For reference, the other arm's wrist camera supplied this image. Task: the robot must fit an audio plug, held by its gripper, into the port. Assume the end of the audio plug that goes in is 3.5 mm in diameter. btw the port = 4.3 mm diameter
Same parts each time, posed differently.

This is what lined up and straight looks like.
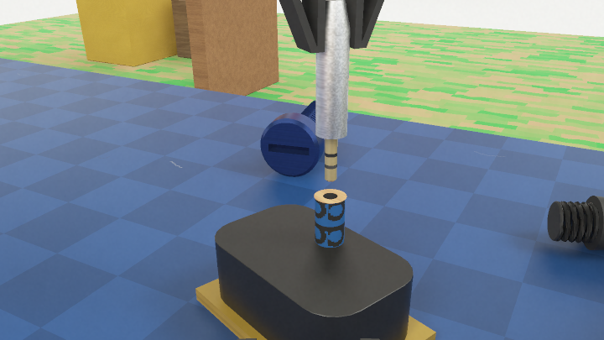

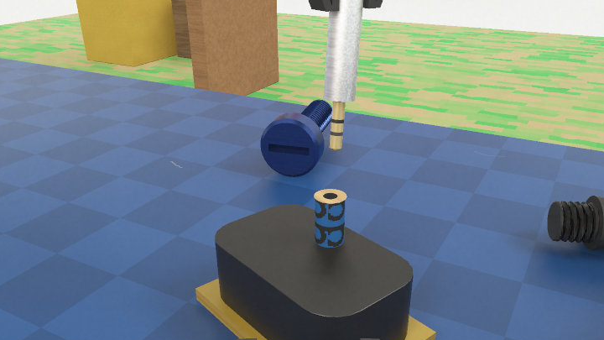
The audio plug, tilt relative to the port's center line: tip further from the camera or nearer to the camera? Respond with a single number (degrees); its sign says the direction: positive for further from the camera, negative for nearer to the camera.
-8

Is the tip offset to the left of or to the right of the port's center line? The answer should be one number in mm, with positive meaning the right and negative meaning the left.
+1.2

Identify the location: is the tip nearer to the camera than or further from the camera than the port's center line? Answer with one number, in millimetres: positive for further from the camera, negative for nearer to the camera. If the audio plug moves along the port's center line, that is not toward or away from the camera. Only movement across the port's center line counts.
+0.7

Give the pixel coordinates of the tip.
(335, 149)

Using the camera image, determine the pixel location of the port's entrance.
(330, 196)

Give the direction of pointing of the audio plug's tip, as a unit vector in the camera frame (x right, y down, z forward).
[-0.06, 0.94, 0.34]

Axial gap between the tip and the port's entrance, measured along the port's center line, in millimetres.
14.4 mm

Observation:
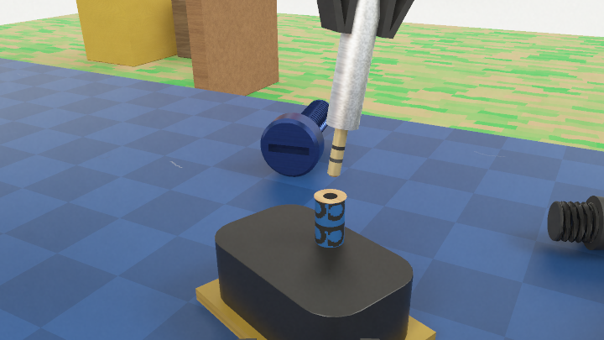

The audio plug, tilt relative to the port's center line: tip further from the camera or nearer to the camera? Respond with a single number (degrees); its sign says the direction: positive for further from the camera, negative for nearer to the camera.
-5

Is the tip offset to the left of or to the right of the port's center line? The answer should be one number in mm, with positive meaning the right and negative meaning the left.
+0.7

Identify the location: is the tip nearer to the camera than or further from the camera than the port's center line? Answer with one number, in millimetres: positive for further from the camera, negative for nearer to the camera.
-7.8

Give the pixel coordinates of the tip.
(333, 175)

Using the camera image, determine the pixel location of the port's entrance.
(330, 196)

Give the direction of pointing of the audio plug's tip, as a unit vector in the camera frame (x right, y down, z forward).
[-0.15, 0.91, 0.39]

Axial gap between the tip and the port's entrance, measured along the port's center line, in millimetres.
10.1 mm

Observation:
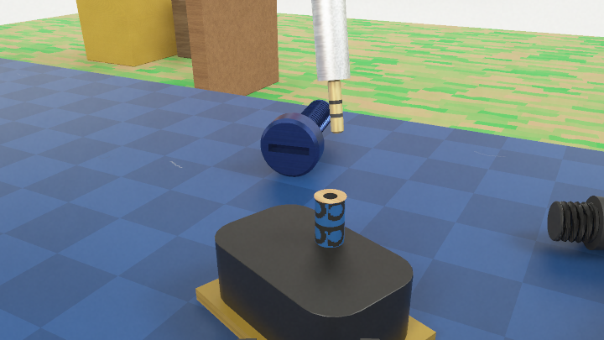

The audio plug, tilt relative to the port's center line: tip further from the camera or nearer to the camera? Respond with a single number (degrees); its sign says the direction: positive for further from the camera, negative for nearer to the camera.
-12

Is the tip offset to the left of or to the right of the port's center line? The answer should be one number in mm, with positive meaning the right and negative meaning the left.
+1.7

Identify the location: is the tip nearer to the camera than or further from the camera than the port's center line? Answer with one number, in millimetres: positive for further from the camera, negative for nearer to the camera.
-3.7

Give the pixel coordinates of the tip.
(337, 132)

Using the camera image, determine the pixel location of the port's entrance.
(330, 196)

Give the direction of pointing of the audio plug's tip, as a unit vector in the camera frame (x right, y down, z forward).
[0.08, 0.96, 0.26]

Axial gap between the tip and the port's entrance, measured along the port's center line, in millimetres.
20.8 mm

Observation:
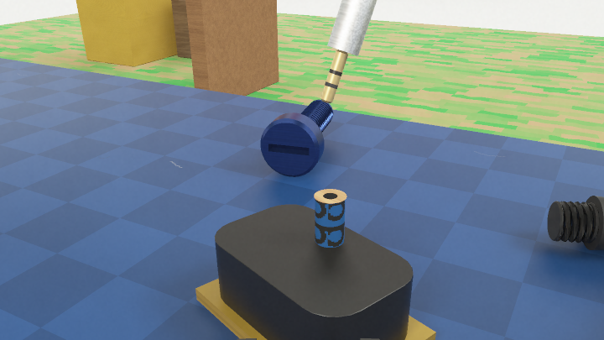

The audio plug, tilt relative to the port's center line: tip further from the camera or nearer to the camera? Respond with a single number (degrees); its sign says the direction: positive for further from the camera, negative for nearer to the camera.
-11

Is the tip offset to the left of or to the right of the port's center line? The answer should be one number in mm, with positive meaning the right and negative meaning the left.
-1.6

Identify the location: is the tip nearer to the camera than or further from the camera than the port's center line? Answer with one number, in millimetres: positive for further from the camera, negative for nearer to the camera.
+1.6

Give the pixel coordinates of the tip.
(325, 102)

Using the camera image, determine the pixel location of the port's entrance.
(330, 196)

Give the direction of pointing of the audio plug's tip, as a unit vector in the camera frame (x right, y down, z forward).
[-0.31, 0.91, 0.28]

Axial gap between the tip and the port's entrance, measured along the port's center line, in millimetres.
27.7 mm

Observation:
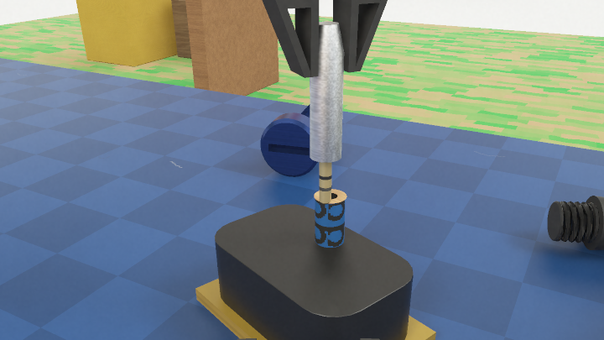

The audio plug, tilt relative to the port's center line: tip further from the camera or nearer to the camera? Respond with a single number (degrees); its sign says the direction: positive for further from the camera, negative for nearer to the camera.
0

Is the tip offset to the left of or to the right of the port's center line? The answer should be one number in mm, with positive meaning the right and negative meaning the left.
-1.5

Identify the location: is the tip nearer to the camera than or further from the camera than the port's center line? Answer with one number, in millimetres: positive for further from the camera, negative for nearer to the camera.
-4.2

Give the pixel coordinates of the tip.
(325, 202)

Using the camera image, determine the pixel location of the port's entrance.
(330, 196)

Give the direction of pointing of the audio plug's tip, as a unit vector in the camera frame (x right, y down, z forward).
[0.00, 0.89, 0.46]

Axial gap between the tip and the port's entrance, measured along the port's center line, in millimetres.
0.2 mm
